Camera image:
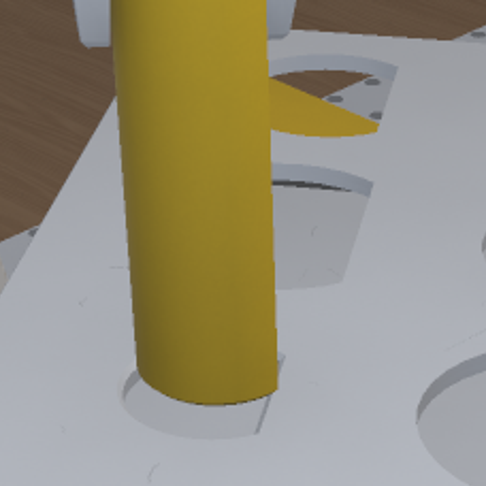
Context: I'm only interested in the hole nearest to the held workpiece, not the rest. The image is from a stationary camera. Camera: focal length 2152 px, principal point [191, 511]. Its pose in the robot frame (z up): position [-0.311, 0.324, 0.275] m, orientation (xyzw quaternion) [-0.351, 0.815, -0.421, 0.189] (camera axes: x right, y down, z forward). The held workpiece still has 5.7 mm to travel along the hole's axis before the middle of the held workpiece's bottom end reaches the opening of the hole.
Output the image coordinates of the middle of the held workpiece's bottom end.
[220, 364]
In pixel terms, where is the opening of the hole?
[212, 387]
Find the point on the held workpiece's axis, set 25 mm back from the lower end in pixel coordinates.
[214, 232]
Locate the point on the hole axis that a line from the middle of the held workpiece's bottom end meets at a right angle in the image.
[212, 358]
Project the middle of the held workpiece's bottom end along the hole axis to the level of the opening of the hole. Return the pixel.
[220, 393]
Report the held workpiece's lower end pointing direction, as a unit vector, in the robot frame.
[-0.02, -0.03, -1.00]
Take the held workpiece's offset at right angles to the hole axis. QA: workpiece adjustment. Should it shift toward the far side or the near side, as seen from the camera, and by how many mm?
Far side, 2 mm
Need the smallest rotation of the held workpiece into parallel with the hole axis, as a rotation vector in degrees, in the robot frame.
[2, -1, 0]
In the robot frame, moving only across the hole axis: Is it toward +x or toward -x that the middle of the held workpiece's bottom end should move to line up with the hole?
+x
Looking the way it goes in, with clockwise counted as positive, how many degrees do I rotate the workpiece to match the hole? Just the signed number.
+19
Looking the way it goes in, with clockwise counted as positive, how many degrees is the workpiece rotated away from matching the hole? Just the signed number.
-19
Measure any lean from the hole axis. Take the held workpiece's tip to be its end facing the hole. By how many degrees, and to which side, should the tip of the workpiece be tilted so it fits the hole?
2° to the left
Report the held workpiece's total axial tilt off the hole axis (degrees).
2
